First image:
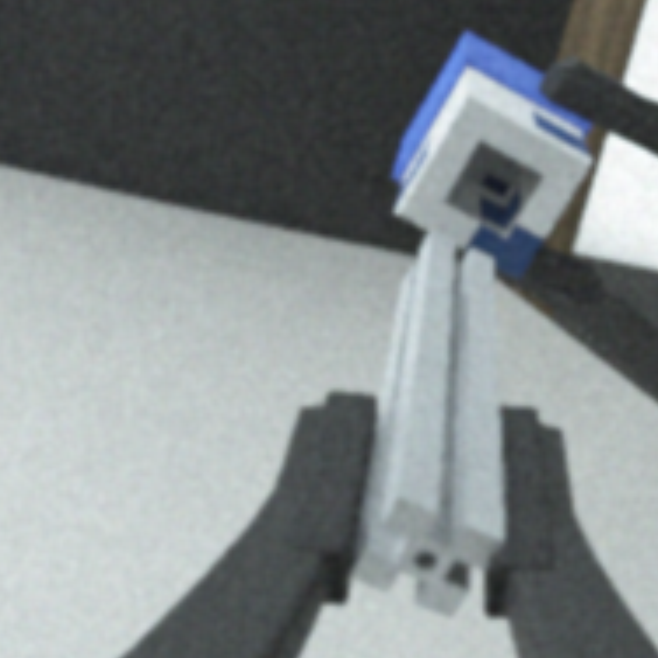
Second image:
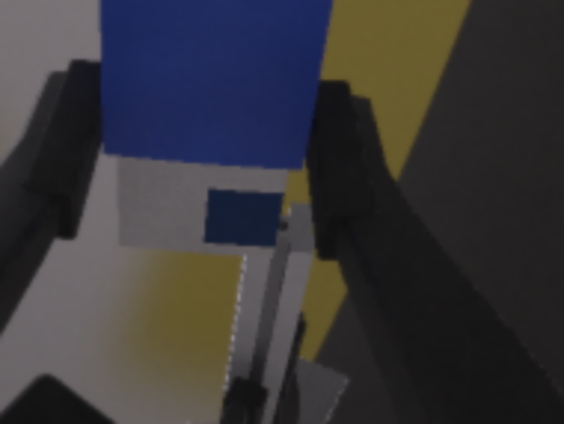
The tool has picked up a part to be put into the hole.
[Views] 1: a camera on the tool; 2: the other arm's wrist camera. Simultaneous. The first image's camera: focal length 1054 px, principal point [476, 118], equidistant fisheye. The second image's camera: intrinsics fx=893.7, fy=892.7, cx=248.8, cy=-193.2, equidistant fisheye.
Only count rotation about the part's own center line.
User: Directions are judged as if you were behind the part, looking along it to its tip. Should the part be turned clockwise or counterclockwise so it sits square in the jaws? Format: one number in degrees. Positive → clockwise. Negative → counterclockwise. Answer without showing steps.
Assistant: -22
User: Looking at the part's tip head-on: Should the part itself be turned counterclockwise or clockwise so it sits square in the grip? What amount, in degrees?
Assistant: Clockwise, 22°
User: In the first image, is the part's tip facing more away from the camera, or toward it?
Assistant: Away
